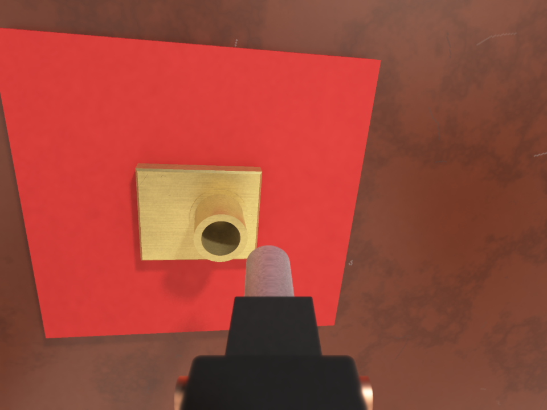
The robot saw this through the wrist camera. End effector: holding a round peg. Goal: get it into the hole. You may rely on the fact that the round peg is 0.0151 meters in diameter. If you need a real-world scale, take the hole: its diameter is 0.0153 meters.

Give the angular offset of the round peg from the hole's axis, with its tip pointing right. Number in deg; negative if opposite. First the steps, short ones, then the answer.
Tip at (268,264)
10 mm back along its center line: (268,281)
If it were straight, that would be at (272,280)
The difference has a component of 4.0 px left
At about 3.12 px/mm, that's 4.0 / 3.12 = 1.3 mm
Its back end leans asin(1.3 / 10) = 7° that way, so its tip points right
So: +7
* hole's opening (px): (220,238)
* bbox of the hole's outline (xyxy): [201, 221, 240, 255]
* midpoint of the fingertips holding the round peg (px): (273,342)
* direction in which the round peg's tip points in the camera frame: [-0.03, -0.42, 0.91]
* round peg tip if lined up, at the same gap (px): (223,270)
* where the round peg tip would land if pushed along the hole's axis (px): (259,233)
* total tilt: 7 deg
